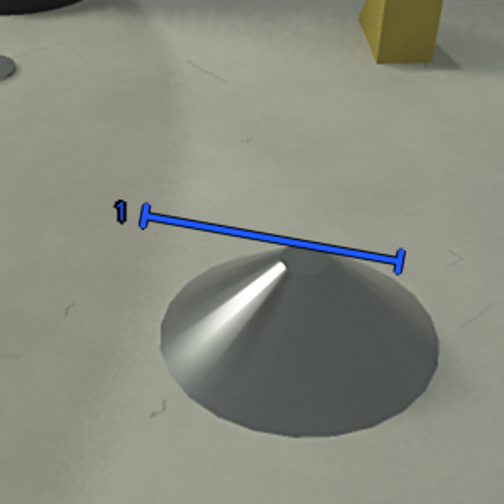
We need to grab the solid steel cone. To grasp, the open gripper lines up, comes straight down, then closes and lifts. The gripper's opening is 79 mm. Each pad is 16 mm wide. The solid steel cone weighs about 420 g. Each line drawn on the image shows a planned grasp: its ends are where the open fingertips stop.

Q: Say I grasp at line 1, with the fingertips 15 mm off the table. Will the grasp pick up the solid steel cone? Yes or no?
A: No
